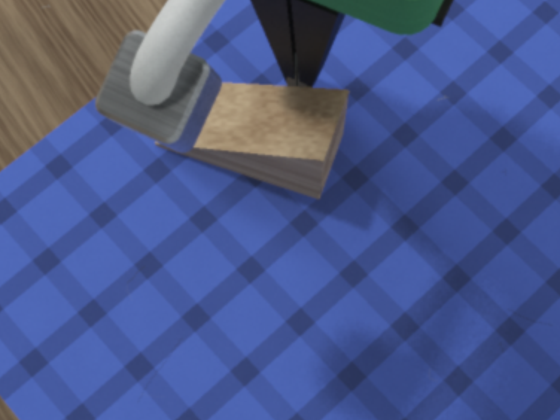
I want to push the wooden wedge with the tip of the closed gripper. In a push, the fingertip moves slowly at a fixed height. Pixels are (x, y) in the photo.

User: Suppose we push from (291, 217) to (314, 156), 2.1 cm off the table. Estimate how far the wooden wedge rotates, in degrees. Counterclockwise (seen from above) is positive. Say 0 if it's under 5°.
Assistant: 25
